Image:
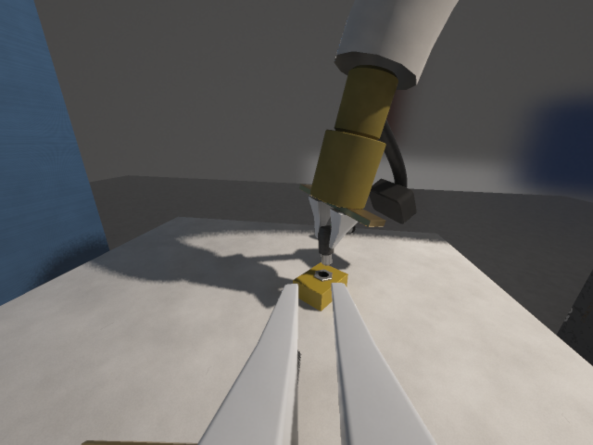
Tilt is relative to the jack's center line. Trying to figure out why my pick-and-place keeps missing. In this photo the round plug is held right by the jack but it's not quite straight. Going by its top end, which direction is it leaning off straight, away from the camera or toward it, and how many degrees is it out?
Away from the camera, 7°
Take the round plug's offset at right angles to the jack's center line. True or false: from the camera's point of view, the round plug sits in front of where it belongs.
False
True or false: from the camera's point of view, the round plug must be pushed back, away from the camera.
False
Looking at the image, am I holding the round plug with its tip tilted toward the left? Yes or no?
No
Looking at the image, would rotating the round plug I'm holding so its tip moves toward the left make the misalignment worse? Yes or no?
No
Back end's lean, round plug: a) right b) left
b
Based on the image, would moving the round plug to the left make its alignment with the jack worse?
No
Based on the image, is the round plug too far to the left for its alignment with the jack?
No
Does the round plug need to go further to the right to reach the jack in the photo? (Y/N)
N
